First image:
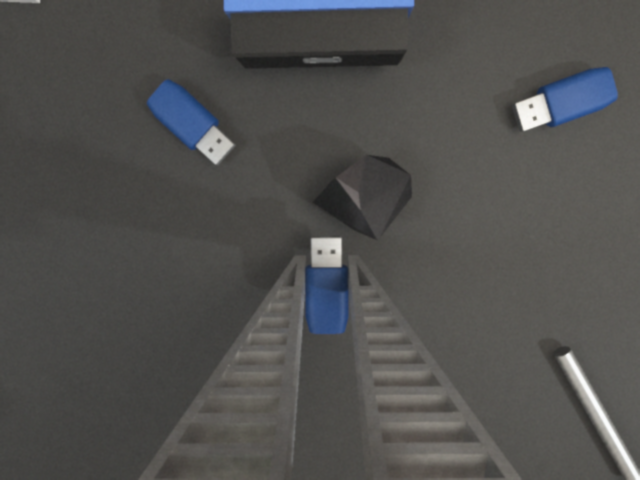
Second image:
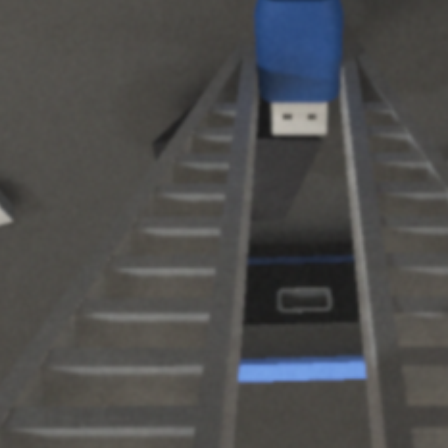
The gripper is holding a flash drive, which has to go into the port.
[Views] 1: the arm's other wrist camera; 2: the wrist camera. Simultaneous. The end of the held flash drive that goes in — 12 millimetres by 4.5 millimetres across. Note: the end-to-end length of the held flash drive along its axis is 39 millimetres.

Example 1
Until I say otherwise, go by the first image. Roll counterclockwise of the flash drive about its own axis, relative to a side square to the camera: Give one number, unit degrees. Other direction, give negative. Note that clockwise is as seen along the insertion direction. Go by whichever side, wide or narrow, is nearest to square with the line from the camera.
0

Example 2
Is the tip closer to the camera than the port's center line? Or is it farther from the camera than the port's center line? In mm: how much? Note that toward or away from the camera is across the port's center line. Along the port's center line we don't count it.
0.0 mm

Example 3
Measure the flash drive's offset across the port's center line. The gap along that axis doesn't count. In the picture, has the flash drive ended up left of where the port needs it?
No

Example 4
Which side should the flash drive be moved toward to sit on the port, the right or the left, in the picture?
left
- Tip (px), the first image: (326, 236)
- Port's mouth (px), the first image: (322, 60)
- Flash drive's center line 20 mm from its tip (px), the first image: (326, 285)
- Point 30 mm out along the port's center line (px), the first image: (323, 140)
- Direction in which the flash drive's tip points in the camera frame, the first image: [-0.01, -0.99, -0.13]
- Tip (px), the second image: (299, 127)
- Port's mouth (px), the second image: (304, 299)
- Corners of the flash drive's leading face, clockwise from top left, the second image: (272, 119), (326, 119), (327, 134), (272, 134)
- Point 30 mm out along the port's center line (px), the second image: (304, 231)
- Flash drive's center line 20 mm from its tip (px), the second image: (299, 60)
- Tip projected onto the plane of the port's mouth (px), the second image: (301, 299)
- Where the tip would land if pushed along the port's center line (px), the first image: (324, 60)

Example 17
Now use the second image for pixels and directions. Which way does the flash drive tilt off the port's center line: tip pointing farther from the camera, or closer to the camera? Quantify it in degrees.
0°

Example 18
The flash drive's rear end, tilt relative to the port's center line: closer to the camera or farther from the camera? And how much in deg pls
0°
